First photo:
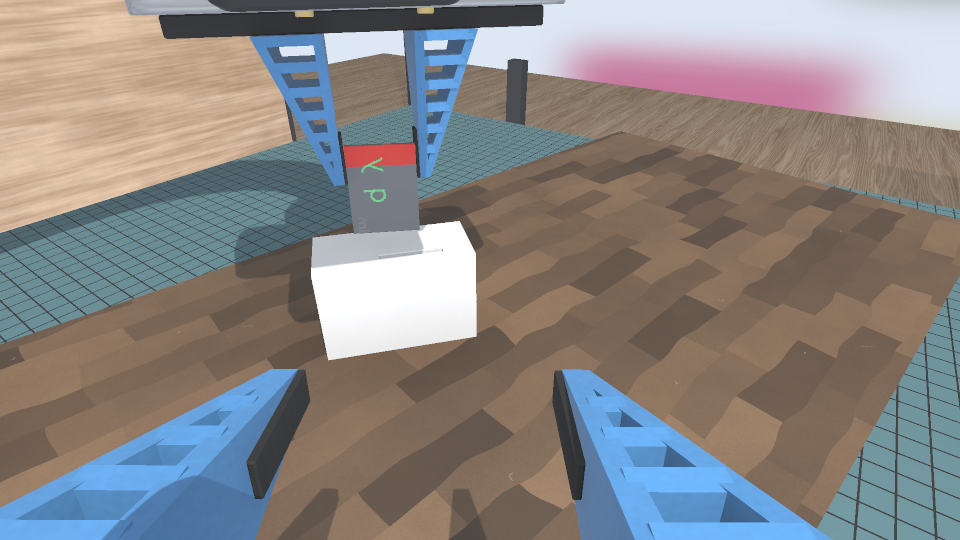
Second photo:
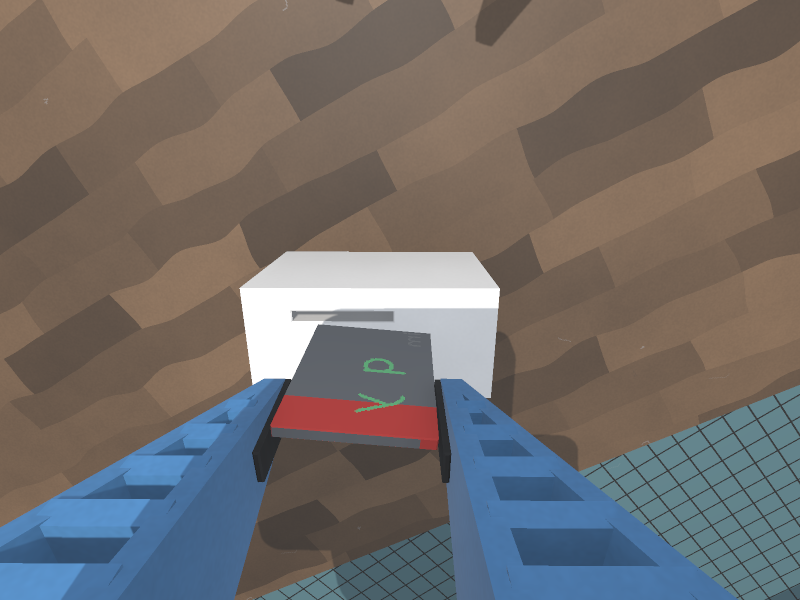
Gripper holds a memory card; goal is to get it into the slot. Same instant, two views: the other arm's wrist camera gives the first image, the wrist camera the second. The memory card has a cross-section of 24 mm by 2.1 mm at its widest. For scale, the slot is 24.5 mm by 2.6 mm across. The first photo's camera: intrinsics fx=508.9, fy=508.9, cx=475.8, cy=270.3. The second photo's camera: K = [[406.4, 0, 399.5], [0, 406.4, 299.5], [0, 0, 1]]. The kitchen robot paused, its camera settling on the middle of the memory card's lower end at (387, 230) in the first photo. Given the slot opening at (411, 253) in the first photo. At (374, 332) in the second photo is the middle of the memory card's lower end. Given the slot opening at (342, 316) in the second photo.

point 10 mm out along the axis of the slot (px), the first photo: (409, 230)
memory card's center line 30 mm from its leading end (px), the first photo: (380, 150)
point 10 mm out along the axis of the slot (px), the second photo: (335, 333)
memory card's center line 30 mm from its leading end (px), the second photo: (356, 429)
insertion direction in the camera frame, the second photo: [0.01, -0.32, 0.95]
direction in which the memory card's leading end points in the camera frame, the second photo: [0.03, -0.40, 0.92]
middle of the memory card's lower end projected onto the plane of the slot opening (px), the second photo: (377, 314)
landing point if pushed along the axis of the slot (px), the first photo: (389, 256)
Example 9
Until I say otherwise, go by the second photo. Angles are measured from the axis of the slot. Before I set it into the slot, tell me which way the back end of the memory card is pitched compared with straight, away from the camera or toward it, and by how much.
Away from the camera by 5°
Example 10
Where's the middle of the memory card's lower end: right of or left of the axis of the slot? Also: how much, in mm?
right, 8 mm
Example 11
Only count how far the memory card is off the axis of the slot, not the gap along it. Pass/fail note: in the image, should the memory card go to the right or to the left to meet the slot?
To the left
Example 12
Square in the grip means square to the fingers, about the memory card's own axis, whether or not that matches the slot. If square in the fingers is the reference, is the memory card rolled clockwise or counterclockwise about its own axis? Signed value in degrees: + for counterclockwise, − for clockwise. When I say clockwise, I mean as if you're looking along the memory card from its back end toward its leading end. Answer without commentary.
-5
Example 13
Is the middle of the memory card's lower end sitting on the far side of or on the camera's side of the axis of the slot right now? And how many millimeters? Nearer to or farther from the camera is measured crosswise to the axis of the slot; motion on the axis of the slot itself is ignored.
camera's side, 3 mm
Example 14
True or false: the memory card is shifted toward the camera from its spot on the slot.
True
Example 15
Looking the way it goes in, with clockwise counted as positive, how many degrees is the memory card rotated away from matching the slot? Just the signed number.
+5
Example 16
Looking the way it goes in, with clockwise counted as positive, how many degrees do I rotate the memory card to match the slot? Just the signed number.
-5
